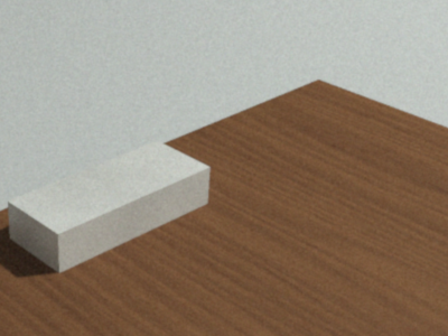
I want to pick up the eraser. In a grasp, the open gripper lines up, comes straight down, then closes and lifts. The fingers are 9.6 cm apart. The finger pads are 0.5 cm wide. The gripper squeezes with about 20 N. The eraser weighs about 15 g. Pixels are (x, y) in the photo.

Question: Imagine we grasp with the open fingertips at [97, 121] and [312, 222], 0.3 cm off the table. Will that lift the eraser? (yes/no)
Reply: no
